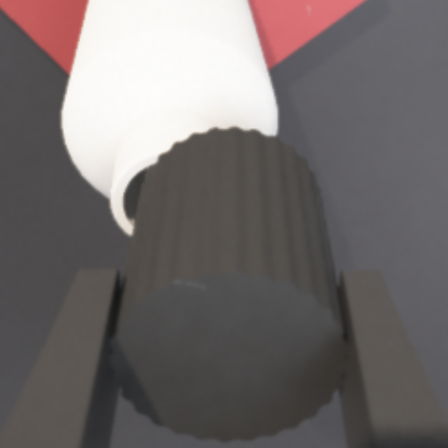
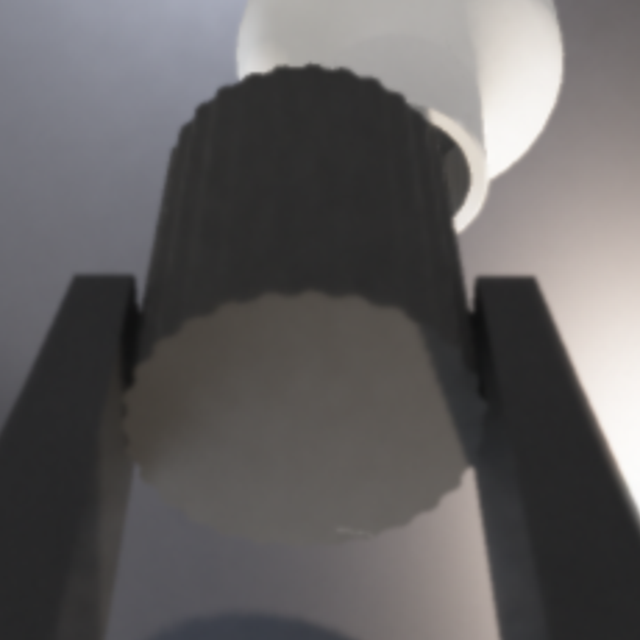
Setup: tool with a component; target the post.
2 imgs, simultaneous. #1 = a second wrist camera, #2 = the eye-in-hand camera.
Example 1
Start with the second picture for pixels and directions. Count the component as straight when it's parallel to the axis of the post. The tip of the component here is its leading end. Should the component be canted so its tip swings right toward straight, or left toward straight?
Right

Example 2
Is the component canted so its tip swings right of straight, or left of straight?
Left

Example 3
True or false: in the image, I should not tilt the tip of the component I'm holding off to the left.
True

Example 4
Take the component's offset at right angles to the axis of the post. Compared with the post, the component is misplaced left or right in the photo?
Left
